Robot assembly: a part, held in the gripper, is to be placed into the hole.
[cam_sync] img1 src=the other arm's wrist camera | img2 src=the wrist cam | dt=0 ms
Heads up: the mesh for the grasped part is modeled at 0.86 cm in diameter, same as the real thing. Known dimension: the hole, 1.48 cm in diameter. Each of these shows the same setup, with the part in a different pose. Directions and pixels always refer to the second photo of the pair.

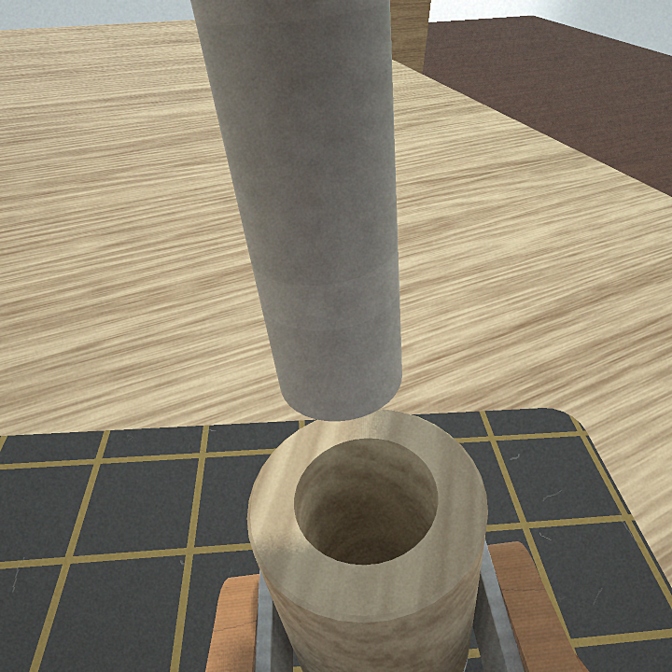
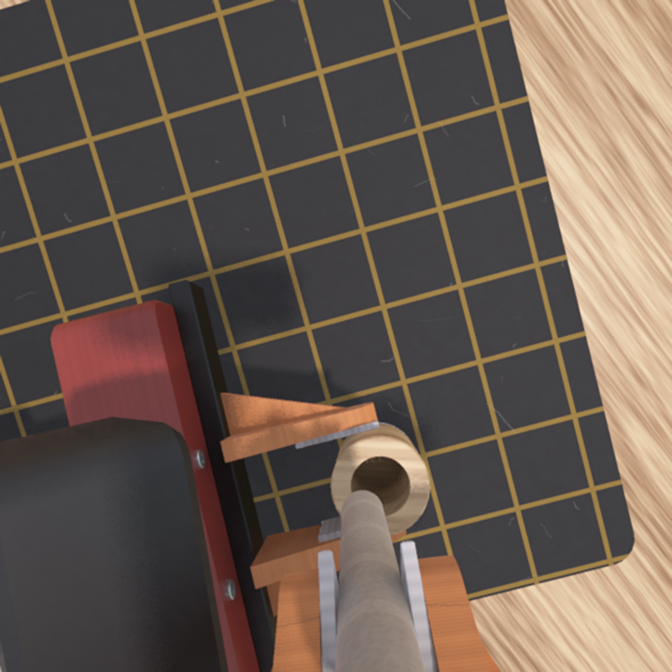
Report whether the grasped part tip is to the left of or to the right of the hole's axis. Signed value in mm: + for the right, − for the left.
-4.4
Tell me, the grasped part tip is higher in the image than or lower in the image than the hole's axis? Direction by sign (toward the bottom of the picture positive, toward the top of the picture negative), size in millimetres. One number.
0.4
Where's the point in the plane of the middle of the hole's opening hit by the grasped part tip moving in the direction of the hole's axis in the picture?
[362, 488]
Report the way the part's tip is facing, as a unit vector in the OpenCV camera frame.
[-0.01, 0.05, 1.00]

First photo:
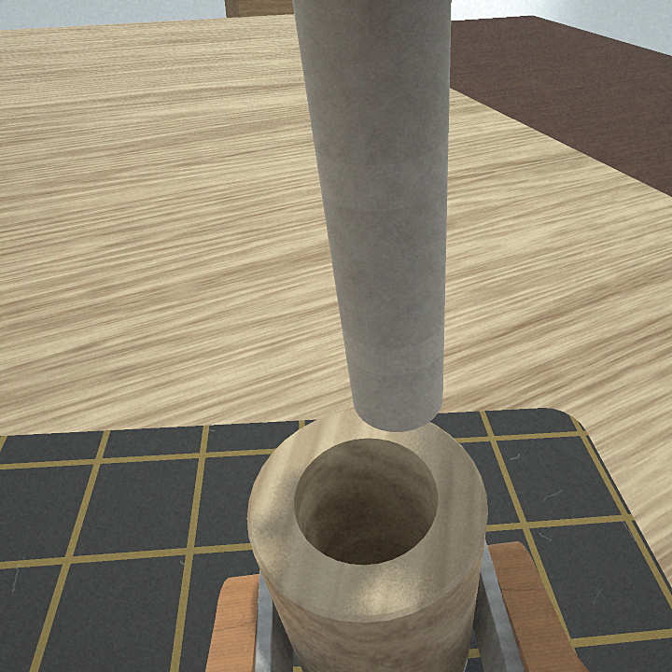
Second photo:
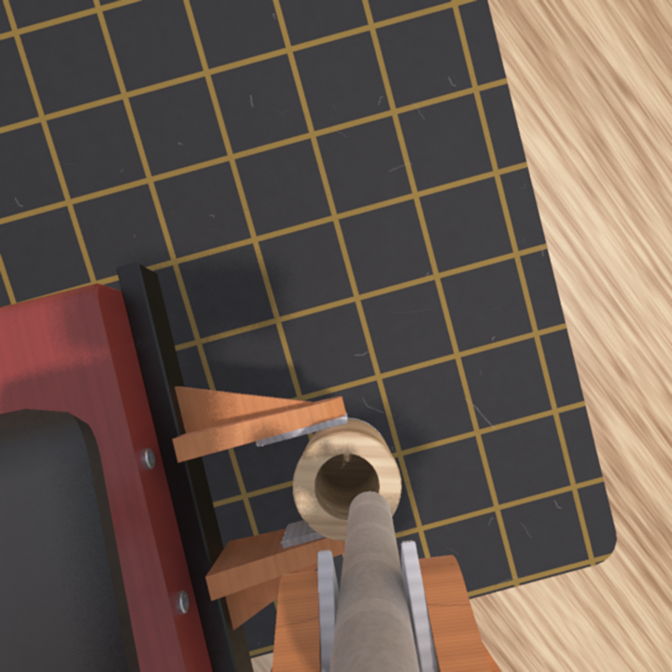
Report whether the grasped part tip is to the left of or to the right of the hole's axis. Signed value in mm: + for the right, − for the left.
4.7
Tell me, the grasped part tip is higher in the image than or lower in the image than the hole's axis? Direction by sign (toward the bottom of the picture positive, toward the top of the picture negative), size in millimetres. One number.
3.2
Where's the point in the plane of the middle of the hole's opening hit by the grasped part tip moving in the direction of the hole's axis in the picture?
[367, 500]
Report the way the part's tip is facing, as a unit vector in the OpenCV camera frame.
[0.02, 0.06, 1.00]
